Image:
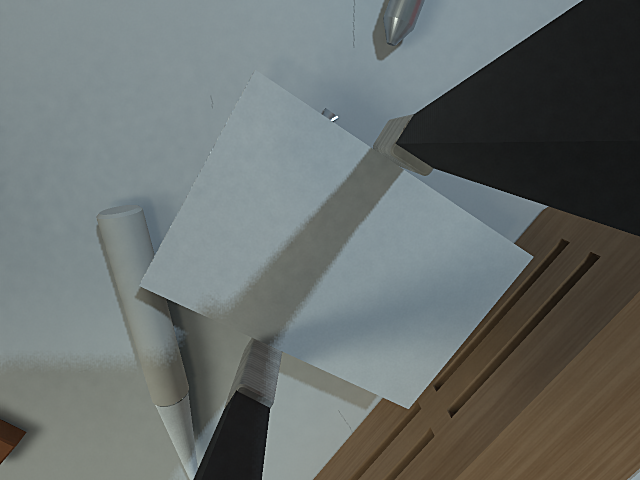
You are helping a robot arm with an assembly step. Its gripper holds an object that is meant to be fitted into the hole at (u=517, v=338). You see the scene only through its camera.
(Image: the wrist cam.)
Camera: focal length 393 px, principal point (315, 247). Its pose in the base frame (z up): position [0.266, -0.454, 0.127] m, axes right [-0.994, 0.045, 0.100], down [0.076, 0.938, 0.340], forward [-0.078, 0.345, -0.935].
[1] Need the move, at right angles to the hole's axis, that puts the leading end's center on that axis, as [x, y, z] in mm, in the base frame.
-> [-5.8, -7.6, 8.3]

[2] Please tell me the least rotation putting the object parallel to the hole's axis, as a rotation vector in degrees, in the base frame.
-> [1, 1, -2]

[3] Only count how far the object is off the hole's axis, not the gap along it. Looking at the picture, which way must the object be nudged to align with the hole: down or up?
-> Up

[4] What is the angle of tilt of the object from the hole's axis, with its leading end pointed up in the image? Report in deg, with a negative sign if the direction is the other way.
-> 2

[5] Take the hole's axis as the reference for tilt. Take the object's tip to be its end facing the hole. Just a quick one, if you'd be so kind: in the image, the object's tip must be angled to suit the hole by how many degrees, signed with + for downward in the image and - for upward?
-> +2°

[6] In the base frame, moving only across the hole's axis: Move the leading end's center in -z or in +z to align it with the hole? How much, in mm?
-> 8.3 mm +z

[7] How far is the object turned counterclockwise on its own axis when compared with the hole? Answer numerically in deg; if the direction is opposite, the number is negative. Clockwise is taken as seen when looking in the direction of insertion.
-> 0

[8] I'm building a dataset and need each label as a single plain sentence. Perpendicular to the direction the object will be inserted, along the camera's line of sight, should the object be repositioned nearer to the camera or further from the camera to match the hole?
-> It should be repositioned nearer to the camera.

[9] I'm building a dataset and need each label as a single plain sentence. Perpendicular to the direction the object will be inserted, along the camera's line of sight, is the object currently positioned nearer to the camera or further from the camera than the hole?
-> It is positioned further from the camera.

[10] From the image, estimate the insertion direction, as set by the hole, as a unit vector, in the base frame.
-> [-0.80, 0.60, 0.00]

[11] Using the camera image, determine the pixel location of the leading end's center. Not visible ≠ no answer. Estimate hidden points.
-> (465, 335)

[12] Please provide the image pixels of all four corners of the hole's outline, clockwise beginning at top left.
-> (590, 251), (600, 256), (451, 418), (446, 409)

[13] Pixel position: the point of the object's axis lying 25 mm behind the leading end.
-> (405, 302)

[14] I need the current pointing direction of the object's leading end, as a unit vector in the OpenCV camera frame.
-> [0.84, 0.47, 0.28]

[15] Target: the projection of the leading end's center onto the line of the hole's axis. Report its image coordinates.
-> (499, 326)

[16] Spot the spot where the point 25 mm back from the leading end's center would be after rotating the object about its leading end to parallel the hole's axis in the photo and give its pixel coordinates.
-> (407, 299)

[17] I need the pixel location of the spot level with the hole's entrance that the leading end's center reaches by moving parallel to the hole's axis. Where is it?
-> (483, 346)
